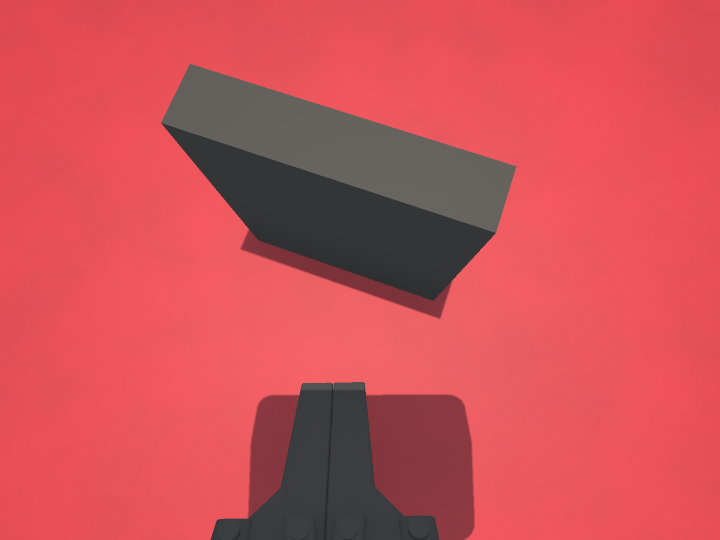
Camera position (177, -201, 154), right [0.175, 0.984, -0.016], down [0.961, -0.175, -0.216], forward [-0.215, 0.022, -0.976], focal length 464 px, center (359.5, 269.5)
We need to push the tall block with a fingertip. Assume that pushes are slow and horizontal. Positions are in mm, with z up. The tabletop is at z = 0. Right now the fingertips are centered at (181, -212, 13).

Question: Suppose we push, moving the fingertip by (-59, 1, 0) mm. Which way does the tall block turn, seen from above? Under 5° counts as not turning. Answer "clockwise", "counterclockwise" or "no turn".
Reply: clockwise

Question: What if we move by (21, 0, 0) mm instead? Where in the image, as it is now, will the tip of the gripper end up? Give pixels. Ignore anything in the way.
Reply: (346, 470)

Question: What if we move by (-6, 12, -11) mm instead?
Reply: (371, 366)

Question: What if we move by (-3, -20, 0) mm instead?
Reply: (264, 394)

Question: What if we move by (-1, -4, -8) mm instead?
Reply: (322, 392)
